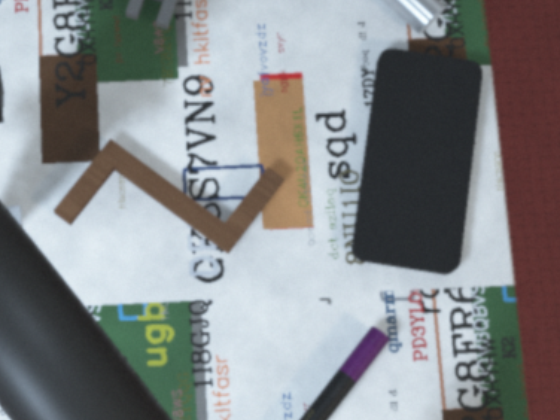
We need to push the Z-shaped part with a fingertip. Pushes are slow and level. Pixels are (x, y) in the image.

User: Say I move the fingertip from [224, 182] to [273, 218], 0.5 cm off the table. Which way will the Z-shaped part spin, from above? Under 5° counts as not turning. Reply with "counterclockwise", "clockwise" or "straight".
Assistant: clockwise

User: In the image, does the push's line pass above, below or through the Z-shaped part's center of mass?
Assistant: Above it

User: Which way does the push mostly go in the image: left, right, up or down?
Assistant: right
